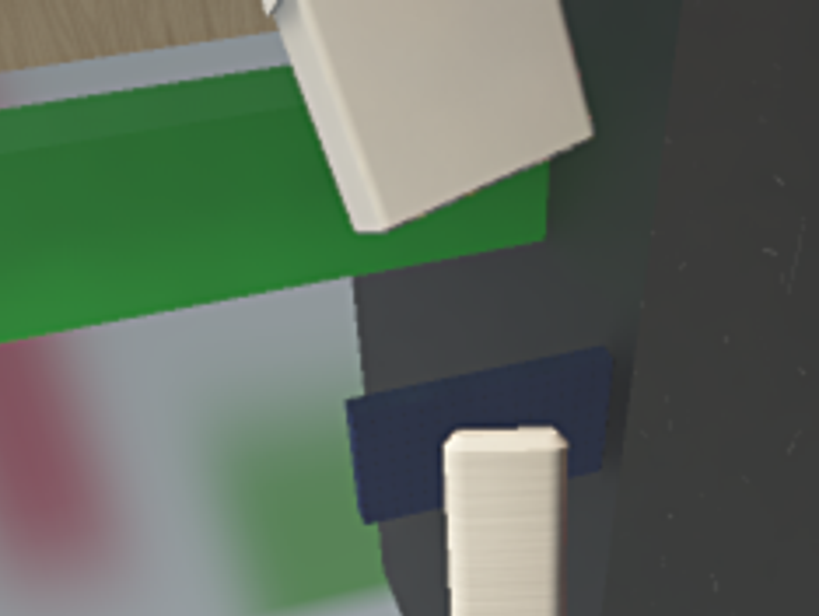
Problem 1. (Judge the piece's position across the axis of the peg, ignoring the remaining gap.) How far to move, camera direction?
11.0 mm toward the camera.

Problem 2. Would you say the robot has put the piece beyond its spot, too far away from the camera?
Yes

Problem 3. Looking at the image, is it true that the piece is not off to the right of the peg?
Yes

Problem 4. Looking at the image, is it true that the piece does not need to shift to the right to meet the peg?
No

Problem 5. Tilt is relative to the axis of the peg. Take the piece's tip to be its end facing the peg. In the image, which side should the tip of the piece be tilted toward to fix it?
Left

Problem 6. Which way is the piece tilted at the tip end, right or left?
Right
